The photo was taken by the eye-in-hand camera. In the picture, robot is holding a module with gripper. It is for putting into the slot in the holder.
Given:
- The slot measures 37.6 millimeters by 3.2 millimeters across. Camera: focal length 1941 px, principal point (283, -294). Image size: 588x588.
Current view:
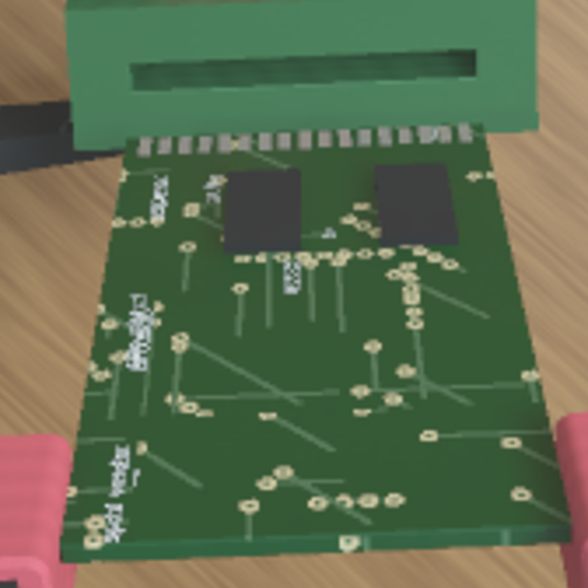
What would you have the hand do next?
It's lined up and straight, so guide it straight in.
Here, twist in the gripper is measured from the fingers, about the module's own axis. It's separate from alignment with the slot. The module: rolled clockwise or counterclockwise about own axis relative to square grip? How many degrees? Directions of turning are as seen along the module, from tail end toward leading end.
0.0°
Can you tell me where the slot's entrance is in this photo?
(303, 71)
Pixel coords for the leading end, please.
(304, 137)
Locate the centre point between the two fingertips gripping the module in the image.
(314, 486)
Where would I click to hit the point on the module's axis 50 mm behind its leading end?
(313, 439)
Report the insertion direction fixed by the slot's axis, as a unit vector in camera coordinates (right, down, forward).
[0.00, -0.25, 0.97]
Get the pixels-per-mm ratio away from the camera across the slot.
8.5
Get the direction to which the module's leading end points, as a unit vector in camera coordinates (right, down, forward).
[0.00, -0.25, 0.97]
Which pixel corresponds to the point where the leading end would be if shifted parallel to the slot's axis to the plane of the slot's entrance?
(303, 71)
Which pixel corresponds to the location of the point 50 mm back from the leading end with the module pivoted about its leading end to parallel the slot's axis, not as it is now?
(313, 439)
